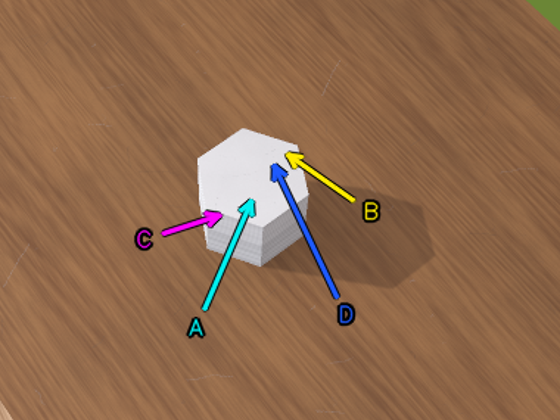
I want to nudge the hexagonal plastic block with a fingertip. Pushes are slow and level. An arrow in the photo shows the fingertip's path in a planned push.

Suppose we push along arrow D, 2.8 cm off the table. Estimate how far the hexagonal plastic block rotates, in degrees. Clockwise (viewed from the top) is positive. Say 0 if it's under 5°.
-41
